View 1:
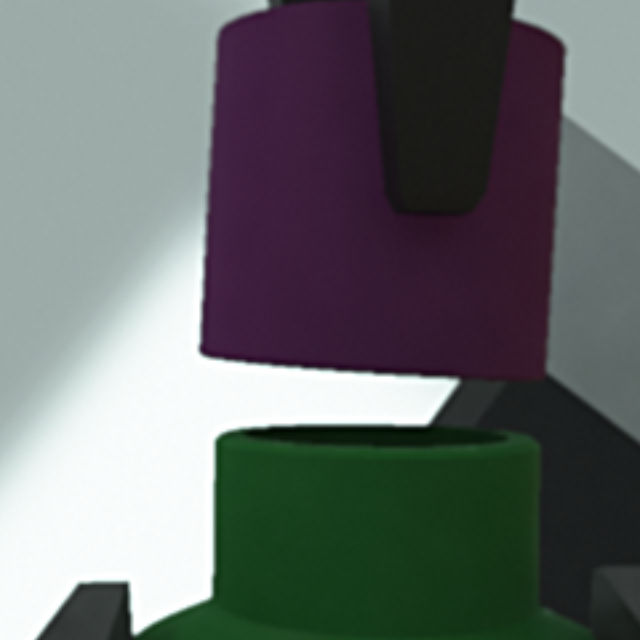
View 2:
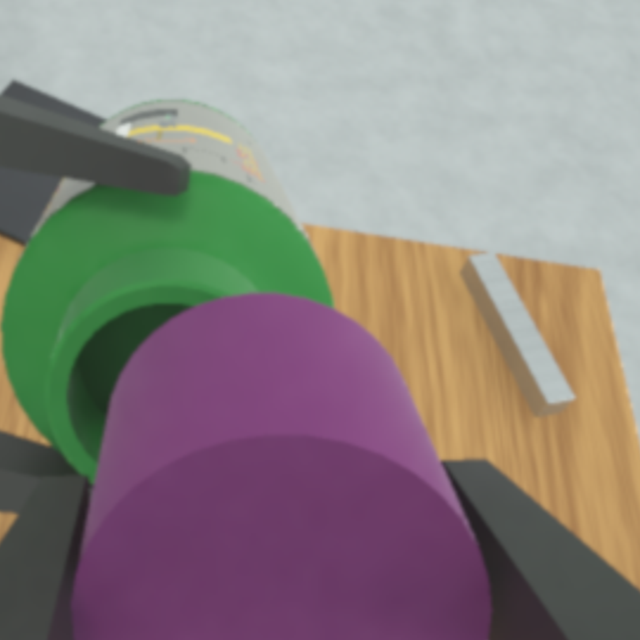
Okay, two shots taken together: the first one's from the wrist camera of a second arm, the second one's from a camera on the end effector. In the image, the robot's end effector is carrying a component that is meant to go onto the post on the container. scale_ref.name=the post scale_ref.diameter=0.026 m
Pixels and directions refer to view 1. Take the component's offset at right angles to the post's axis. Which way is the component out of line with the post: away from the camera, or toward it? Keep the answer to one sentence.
It is out of line away from the camera.
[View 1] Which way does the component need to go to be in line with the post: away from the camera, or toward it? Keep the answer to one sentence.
It needs to go toward the camera.
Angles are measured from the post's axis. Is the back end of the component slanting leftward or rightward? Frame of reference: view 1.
It slants rightward.
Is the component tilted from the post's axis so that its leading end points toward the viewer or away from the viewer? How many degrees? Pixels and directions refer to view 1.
1° away
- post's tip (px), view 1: [375, 434]
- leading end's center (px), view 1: [370, 366]
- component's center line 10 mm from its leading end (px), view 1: [376, 254]
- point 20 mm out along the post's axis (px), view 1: [377, 187]
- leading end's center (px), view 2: [259, 435]
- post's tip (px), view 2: [168, 399]
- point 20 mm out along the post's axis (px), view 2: [166, 494]
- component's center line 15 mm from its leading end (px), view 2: [269, 519]
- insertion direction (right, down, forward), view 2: [-0.02, -0.25, 0.97]
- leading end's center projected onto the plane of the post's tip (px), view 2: [255, 413]
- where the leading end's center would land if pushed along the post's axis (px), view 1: [369, 425]
